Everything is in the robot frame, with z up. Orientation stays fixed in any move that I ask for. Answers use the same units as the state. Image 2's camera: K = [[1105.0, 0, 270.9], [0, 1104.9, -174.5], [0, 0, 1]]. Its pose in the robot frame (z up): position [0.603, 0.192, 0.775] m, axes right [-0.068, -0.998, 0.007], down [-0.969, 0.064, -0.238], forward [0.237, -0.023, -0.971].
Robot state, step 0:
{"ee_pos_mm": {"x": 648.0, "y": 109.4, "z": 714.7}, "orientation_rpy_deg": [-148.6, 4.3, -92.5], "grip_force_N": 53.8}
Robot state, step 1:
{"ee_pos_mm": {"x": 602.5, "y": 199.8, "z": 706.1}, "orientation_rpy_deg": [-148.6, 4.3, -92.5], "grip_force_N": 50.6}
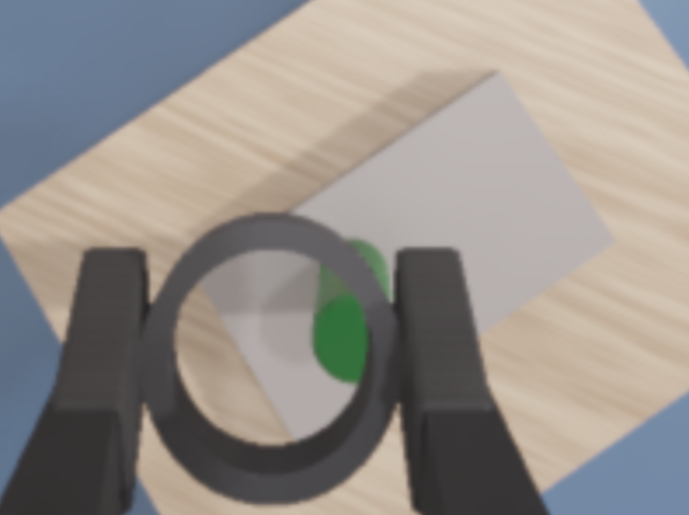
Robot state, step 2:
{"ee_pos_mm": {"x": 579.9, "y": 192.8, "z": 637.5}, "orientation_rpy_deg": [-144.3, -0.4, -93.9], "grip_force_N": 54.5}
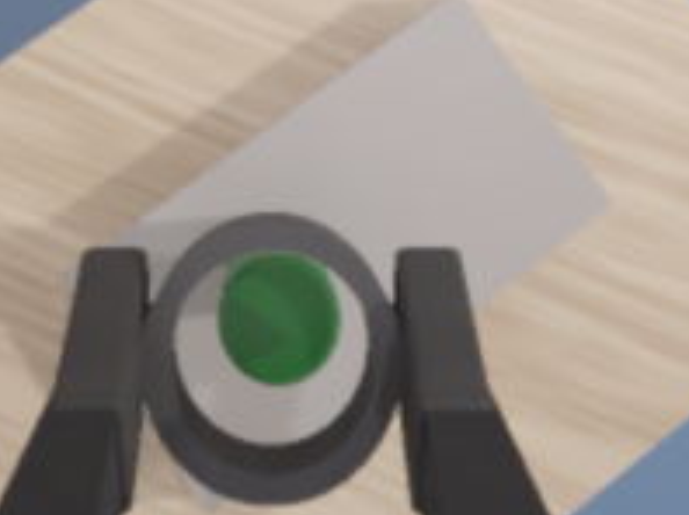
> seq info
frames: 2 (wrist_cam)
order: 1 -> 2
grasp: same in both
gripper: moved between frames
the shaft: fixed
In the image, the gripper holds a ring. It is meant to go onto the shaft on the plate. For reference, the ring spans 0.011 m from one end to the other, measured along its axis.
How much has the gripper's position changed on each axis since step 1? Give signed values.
{"x": -22.6, "y": -7.0, "z": -68.6}
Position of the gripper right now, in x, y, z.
{"x": 579.9, "y": 192.8, "z": 637.5}
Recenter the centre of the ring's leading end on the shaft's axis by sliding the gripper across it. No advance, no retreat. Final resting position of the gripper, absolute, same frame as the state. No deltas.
{"x": 579.3, "y": 191.7, "z": 637.5}
